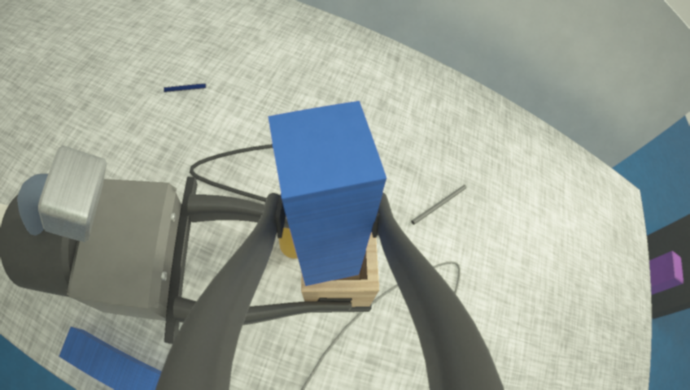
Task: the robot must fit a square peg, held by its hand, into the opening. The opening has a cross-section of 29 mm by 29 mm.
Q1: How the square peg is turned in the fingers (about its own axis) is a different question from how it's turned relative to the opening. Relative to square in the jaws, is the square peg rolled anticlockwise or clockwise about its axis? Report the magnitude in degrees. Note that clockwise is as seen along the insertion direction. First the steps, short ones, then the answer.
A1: Across its tip, its midline runs from (300, 260) to (352, 249)
Square in the fingers, that would run from (299, 255) to (352, 255)
So it's rolled about 12° anticlockwise
Answer: 12° anticlockwise

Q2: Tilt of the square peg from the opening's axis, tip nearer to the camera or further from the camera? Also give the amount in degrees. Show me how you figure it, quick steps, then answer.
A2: If it were straight, the square peg would be seen about 18° from end-on
It's seen about 18° from end-on
Its back end leans 18 - 18 = 0°
Answer: 0°

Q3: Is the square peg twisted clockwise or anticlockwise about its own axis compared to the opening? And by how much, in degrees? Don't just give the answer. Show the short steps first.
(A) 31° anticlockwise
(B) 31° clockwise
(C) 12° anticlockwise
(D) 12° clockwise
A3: Across its tip, its midline runs from (300, 260) to (352, 249)
Matched to the opening, that would run from (299, 255) to (352, 255)
So it's rolled about 12° anticlockwise
Answer: C

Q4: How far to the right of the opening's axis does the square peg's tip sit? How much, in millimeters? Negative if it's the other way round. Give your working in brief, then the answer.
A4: Tip at (326, 255), opening at (339, 254)
Gap along the axis ≈ 0.9 mm
Pushed straight in, it lands at (326, 255)
Its miss has a component of 13.3 px to the left
Scale that way ≈ 1.87 px/mm
Offset = 13.3 / 1.87 = 7.1 mm
Answer: -7.1
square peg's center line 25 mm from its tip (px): (325, 239)
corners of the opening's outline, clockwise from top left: (312, 229), (365, 229), (367, 279), (312, 280)
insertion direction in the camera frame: [-0.02, 0.45, 0.89]
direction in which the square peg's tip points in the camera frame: [-0.02, 0.45, 0.90]
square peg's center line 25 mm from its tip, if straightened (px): (325, 238)
